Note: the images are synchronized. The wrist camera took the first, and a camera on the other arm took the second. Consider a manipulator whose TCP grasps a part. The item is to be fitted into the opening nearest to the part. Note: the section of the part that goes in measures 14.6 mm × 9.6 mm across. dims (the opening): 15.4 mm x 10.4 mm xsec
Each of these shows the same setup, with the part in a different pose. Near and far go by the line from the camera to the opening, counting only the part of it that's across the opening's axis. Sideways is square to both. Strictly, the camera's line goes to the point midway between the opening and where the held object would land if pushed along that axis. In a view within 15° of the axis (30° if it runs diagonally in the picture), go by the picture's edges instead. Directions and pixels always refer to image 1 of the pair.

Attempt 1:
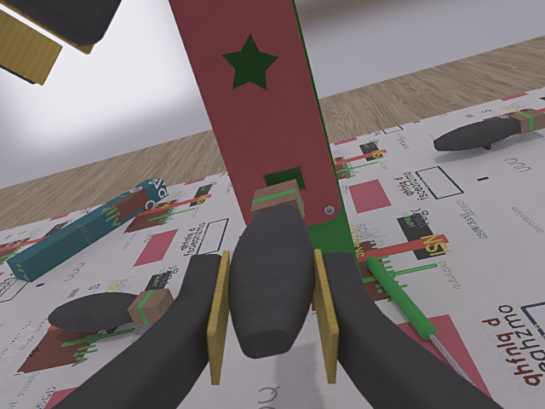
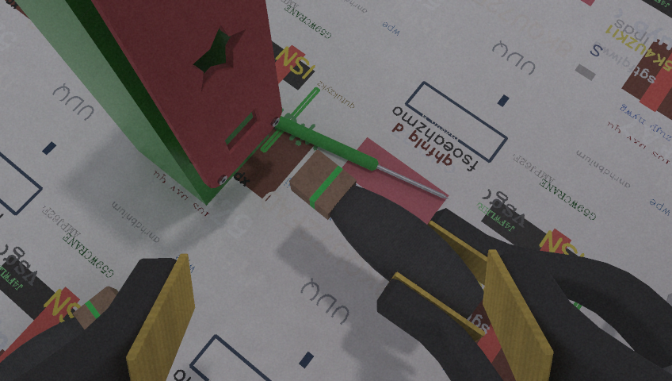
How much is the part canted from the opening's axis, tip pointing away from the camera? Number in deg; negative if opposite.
-2

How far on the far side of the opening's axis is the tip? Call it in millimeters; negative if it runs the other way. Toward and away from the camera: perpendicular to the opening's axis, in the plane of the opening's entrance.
-5.6

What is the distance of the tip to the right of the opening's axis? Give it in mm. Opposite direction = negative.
-1.5

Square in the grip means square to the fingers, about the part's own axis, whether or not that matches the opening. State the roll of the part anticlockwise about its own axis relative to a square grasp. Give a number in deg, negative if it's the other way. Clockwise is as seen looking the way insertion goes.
18

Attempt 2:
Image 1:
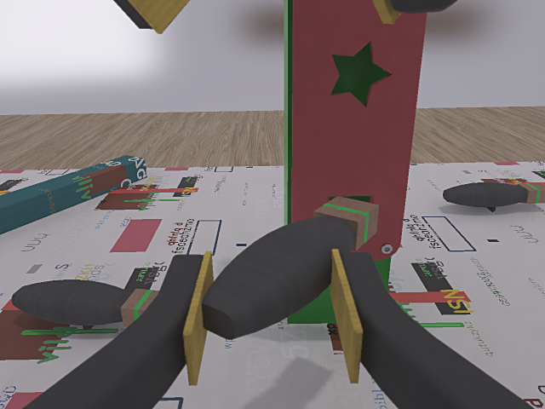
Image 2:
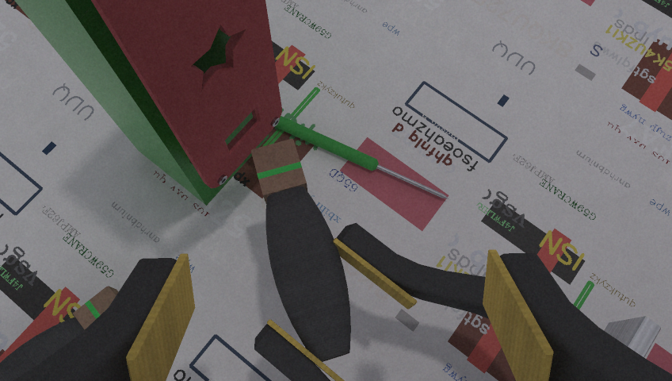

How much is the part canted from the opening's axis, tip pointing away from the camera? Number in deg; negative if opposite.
18

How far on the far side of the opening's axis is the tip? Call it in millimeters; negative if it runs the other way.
-4.9

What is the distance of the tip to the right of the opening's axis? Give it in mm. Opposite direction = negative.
2.0

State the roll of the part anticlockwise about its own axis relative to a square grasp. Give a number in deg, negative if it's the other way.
-1

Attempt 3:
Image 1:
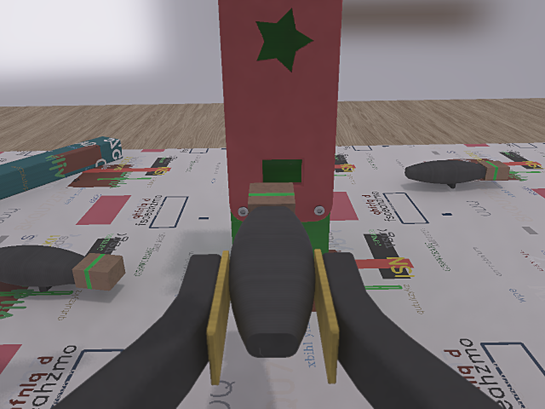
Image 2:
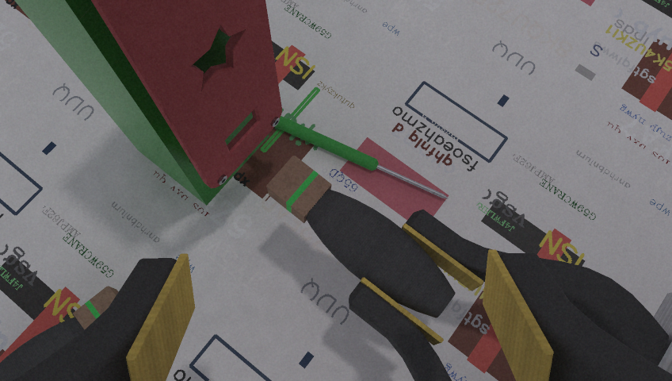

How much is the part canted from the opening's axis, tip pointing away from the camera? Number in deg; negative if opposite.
-3

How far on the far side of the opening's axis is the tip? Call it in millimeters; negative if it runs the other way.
0.5

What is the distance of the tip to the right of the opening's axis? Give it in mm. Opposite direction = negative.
-4.3

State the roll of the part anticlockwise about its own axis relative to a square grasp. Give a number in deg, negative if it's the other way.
0

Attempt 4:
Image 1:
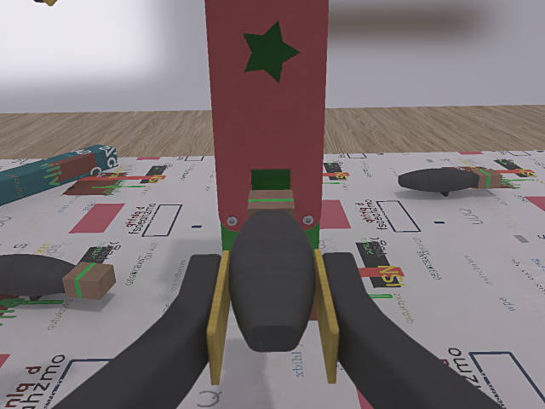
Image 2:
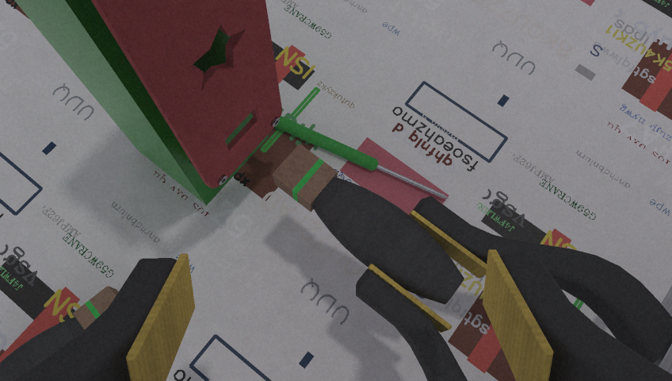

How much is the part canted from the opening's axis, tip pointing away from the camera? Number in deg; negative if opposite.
0

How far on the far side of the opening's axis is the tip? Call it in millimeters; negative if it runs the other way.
0.0

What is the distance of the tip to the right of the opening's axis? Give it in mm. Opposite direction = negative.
0.0

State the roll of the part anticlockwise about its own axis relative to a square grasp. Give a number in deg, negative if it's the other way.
0
